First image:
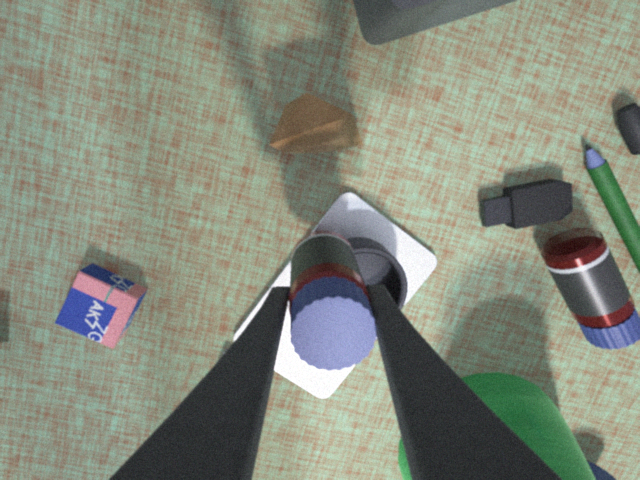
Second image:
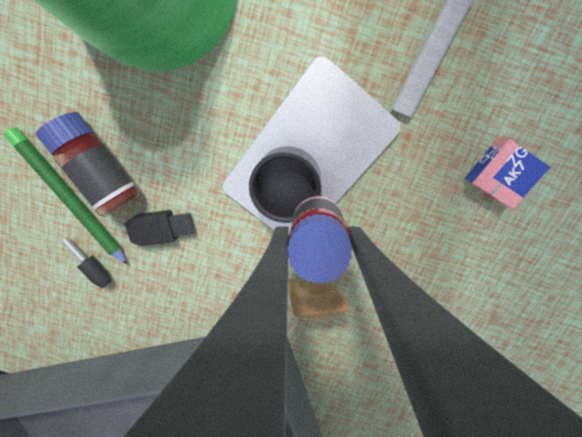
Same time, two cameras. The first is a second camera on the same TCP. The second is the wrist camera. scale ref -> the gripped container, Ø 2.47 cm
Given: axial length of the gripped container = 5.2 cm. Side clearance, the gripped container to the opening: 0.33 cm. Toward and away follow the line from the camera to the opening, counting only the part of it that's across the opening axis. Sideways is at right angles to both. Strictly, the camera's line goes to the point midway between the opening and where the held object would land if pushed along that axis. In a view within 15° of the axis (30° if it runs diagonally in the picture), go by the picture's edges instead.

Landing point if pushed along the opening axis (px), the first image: (322,257)
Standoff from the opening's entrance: 1.5 mm
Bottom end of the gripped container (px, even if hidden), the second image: (317,219)
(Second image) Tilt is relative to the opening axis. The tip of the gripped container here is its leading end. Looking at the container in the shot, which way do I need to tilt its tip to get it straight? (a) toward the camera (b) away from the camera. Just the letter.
a
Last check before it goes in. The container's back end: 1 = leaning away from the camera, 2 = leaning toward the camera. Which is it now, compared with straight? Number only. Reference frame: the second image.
2
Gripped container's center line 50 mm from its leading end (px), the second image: (319,251)
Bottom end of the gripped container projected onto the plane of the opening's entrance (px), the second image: (317,218)
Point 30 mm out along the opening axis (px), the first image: (381,322)
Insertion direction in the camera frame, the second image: [0.09, -0.35, 0.93]
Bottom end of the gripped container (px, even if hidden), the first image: (322,258)
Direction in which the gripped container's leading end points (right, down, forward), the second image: [0.06, -0.23, 0.97]
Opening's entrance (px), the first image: (364,290)
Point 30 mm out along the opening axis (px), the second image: (277,208)
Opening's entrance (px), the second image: (284,189)
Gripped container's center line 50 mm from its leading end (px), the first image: (332,330)
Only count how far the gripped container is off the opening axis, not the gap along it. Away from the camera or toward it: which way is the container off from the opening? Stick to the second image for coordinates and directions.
away
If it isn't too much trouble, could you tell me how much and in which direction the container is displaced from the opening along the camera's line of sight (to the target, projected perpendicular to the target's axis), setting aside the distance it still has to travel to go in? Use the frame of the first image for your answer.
20.1 mm toward the camera
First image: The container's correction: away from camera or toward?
Away from the camera.
